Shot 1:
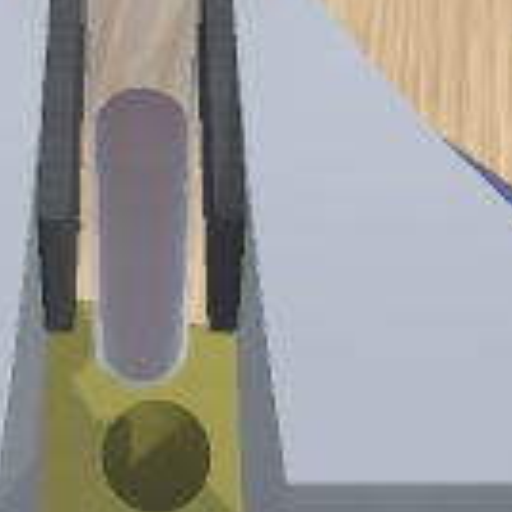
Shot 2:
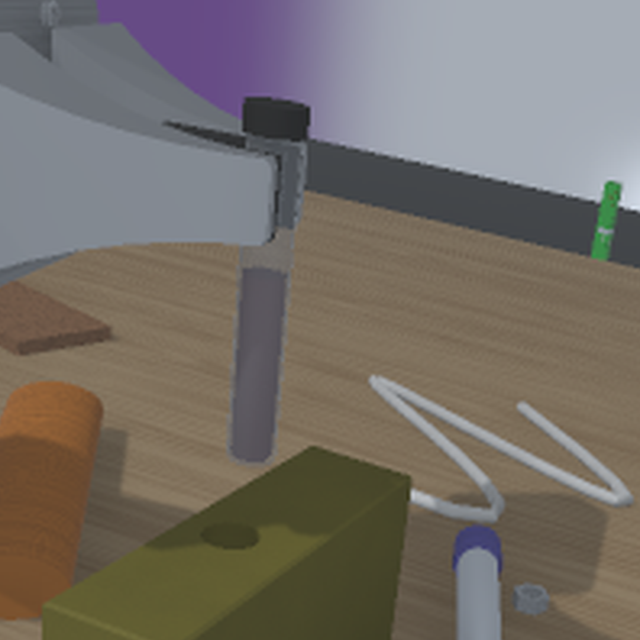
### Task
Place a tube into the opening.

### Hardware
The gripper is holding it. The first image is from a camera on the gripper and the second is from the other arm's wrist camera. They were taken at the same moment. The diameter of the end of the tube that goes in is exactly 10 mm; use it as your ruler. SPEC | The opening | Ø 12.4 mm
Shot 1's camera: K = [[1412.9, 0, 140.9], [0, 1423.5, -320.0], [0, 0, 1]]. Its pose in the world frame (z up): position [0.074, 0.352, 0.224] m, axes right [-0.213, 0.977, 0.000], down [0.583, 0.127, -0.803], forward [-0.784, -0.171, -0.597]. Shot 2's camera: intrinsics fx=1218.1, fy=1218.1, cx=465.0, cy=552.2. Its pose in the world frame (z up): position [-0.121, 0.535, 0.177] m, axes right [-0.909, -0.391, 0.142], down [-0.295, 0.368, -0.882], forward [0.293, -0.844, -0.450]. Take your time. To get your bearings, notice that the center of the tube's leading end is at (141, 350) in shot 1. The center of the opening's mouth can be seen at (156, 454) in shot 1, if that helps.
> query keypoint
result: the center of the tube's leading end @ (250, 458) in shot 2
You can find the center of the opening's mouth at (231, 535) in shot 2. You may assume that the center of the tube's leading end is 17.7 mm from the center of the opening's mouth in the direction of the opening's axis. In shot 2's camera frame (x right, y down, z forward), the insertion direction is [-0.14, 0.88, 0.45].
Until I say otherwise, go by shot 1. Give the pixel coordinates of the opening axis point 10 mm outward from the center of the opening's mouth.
(157, 410)

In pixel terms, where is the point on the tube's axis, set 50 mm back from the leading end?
(141, 41)

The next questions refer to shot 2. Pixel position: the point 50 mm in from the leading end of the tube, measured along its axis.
(269, 211)

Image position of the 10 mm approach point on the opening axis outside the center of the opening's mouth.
(233, 492)

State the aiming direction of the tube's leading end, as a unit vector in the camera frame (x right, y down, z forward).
[-0.15, 0.88, 0.45]

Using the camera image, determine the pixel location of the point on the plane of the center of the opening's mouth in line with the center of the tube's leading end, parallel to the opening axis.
(245, 535)

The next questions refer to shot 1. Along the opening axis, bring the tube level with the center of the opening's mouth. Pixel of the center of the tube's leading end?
(141, 431)

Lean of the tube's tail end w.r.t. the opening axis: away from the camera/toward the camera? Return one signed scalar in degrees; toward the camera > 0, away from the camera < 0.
0

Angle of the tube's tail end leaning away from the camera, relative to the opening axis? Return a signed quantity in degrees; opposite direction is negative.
0
